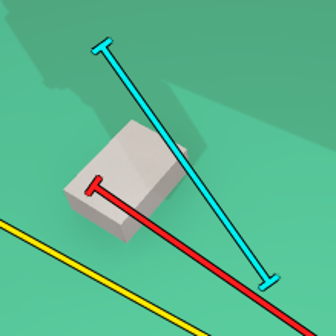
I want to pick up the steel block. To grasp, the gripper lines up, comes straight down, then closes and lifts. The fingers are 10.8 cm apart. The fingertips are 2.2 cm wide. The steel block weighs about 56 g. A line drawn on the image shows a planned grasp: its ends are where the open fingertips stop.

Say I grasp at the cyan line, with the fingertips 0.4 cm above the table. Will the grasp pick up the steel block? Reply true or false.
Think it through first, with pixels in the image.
Open fingertips: (101, 46) and (269, 282)
Way in: clear.
The fingers overlap it by 0.7 cm from their tips.
Width at the pads: 2.4 cm
Once gripped, the pads press on it about 10° from head-on.
Weight: about 56 g
Center of mass: (129, 179), 1.2 cm horizontally from the middle of where it's gripped
The pads can hold that.
Answer: true
